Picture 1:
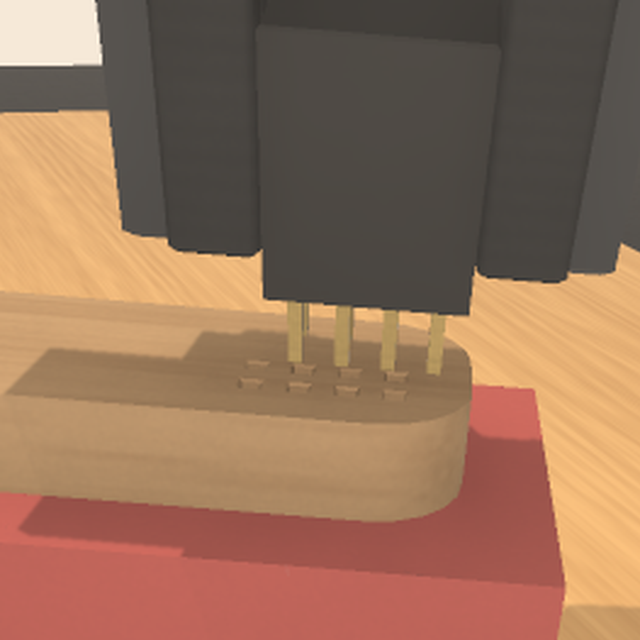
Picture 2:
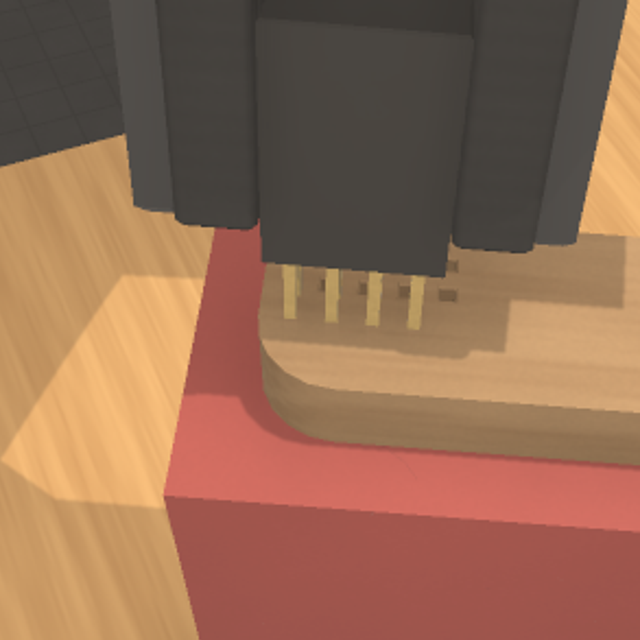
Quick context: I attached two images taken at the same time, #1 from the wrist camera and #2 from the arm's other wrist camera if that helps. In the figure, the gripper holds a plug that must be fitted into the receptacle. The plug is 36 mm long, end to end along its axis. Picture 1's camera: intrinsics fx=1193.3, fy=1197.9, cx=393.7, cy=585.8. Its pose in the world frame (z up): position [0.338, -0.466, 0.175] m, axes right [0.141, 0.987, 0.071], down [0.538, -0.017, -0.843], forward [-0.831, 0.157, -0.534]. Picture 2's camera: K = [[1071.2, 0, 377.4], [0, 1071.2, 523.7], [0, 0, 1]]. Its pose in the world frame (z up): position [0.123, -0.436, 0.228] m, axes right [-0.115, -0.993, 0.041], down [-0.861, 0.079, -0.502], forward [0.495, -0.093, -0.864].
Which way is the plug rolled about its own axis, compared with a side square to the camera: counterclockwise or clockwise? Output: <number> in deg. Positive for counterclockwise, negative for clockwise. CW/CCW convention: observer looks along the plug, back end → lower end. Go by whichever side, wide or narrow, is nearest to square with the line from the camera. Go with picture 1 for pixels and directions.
-3
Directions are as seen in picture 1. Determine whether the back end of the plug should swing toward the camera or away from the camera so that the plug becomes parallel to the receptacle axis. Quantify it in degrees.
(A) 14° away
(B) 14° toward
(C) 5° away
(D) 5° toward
A
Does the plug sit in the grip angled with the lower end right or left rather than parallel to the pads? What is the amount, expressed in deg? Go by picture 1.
0°
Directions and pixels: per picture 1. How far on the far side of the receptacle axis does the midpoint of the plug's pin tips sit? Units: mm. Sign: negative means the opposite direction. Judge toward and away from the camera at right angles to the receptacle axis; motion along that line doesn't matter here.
6.8
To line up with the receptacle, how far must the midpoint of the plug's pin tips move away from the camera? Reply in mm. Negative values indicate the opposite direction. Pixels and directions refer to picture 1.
-6.8
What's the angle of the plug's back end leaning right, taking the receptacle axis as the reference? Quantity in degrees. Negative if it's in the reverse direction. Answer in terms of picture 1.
-1
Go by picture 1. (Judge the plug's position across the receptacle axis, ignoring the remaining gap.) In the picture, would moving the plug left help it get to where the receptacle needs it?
Yes
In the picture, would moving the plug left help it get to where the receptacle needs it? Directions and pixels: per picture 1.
Yes
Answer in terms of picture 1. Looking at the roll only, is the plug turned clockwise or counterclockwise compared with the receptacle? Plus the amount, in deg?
Clockwise, 1°
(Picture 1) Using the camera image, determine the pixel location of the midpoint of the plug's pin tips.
(366, 350)
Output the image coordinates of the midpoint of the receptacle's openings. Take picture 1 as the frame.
(324, 380)
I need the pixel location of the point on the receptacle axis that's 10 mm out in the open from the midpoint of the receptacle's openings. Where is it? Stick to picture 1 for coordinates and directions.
(328, 288)
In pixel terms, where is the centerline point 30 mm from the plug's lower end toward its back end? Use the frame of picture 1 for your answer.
(379, 82)
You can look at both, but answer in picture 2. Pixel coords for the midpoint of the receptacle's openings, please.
(389, 274)
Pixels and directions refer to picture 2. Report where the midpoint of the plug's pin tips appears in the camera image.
(353, 308)
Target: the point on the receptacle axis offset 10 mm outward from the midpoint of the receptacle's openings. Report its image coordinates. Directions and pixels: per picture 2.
(393, 216)
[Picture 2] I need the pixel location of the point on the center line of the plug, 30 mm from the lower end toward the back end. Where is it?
(365, 69)
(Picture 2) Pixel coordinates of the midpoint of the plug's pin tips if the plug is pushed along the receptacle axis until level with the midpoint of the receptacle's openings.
(353, 313)
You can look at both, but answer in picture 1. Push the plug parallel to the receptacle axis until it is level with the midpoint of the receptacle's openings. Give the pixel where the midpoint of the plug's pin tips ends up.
(366, 358)
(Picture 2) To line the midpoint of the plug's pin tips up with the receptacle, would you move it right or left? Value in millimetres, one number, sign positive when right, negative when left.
4.3
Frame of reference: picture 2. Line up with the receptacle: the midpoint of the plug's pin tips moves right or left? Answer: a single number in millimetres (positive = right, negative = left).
4.3
